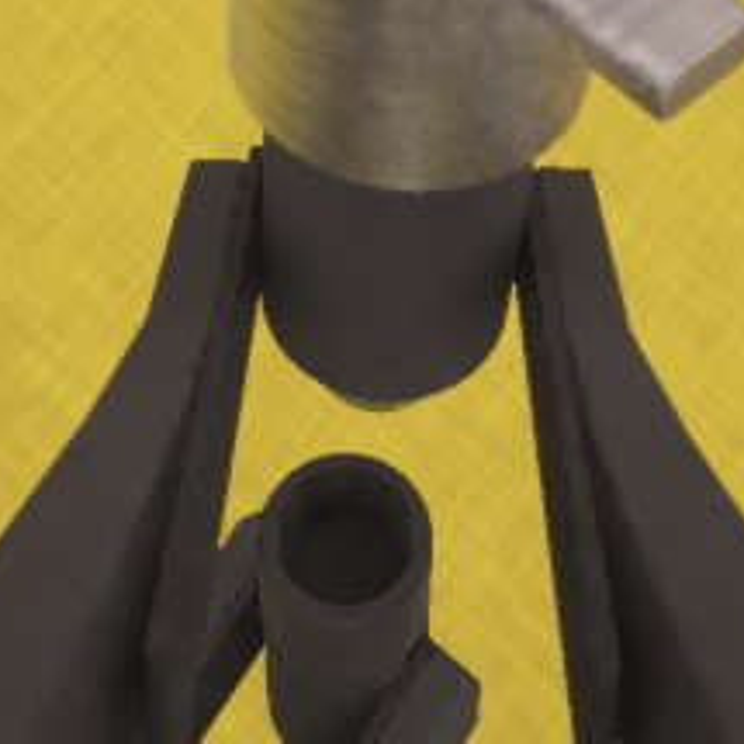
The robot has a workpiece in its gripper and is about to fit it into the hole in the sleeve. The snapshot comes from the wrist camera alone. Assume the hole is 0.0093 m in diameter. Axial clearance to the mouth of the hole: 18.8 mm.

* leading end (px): [378, 352]
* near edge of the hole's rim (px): [344, 605]
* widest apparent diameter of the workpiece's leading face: 129 px
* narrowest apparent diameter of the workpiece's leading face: 116 px
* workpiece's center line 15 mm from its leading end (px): [394, 192]
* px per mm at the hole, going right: 15.1
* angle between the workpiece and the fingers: 65°
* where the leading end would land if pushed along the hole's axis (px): [376, 518]
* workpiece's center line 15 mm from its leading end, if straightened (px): [380, 191]

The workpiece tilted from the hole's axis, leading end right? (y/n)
no

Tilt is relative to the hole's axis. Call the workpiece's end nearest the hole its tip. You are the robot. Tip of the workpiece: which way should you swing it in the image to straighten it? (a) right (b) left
a

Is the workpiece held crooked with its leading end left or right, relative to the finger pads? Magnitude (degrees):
left, 3°

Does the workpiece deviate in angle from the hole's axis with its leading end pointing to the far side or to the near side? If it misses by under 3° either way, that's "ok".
ok

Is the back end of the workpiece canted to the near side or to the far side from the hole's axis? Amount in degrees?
0°

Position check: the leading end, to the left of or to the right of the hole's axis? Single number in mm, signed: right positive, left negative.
2.1

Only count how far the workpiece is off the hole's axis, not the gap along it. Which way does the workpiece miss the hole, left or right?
right

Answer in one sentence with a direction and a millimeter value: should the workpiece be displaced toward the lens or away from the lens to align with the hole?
It should be displaced 1.0 mm toward the lens.
